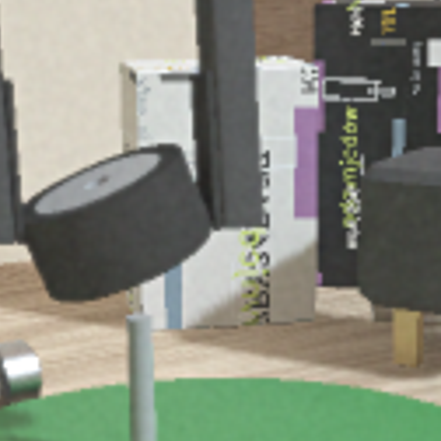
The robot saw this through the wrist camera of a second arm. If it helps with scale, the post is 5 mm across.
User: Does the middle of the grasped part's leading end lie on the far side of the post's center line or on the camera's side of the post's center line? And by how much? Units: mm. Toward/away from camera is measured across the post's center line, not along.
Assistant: Can't tell exactly from this view: somewhere between 10.0 mm to the camera's side and 2.0 mm to the far side. A closer look or another angle would help.
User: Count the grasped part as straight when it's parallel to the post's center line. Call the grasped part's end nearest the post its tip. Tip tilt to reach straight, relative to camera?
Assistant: 4° toward the camera.
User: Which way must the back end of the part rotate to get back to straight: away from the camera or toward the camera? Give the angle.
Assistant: Away from the camera, 4°
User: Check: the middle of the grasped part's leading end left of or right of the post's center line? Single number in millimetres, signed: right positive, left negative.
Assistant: -1.1
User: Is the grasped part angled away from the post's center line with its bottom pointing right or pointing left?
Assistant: Right
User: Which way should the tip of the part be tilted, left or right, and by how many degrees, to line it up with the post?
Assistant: Left, 21 degrees
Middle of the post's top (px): (139, 316)
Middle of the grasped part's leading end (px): (131, 262)
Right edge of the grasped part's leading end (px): (214, 229)
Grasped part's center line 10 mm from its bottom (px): (110, 213)
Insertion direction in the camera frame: [0.01, 0.95, 0.31]
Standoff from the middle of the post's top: 11.9 mm
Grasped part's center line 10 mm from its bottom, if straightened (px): (130, 208)
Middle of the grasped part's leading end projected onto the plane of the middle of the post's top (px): (133, 324)
